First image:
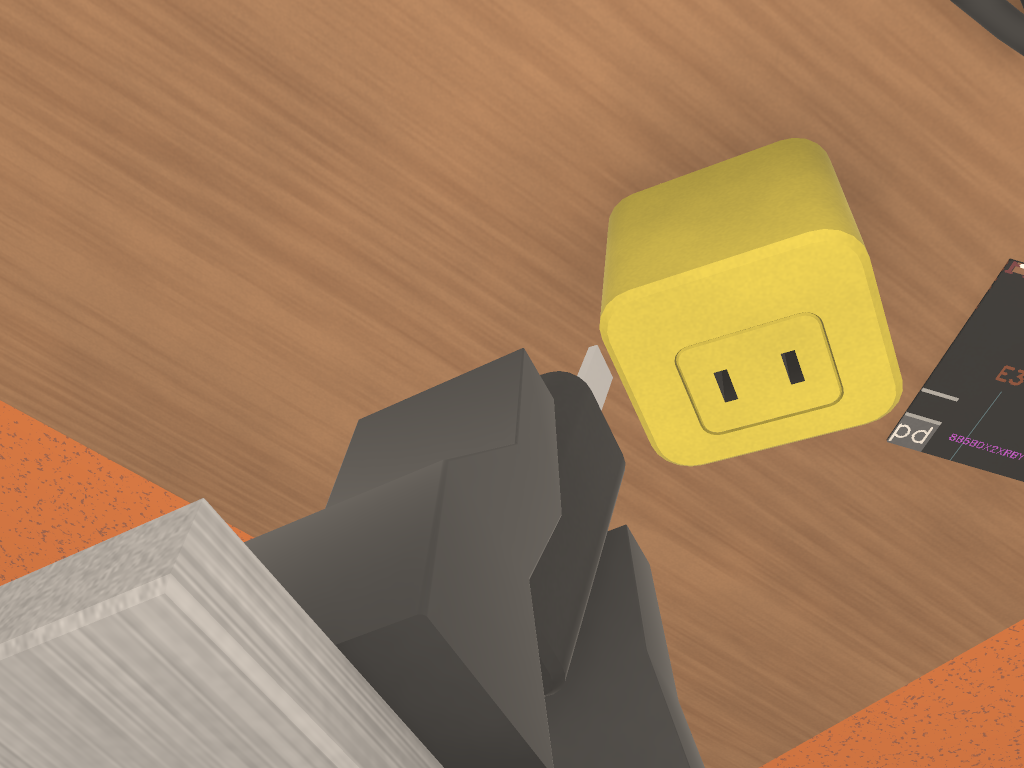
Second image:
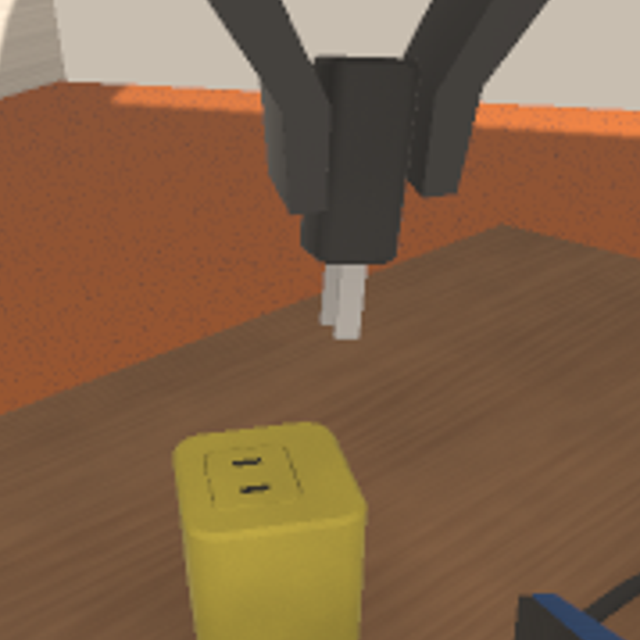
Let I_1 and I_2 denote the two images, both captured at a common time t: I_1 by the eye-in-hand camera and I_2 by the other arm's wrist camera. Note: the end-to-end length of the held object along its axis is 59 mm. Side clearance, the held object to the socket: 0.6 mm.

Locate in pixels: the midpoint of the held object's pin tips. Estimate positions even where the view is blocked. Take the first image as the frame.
(566,371)

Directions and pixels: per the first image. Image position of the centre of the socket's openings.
(759,376)

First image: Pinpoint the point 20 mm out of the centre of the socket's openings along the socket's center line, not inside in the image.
(769,444)

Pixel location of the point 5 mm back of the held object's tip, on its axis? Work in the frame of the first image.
(558,387)

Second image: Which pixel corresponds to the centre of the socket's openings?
(251,475)

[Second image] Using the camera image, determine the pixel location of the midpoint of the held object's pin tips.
(338,331)

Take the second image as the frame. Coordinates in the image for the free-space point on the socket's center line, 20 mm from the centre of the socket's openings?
(247,402)

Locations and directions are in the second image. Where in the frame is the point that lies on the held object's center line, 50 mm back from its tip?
(361,106)

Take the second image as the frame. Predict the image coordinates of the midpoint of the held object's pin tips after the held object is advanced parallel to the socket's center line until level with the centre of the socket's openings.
(336,413)

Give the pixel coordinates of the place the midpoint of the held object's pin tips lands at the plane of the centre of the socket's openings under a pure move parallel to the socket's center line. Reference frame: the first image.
(575,297)

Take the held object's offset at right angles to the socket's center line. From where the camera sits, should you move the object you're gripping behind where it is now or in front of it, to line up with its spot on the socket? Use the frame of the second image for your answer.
In front

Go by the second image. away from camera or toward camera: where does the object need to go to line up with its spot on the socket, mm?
toward camera, 31 mm

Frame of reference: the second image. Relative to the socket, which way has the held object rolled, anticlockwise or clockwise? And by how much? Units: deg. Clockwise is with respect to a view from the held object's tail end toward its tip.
anticlockwise, 2 degrees

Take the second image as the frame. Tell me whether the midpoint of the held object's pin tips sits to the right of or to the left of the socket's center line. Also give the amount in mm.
right, 23 mm

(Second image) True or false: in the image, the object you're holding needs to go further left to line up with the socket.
True

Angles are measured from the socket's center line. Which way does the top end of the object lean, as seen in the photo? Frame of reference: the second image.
Right

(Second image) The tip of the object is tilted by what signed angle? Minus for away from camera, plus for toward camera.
+8°

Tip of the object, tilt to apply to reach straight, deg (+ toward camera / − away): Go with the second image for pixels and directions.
-8°

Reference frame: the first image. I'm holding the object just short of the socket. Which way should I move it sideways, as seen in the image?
Right.
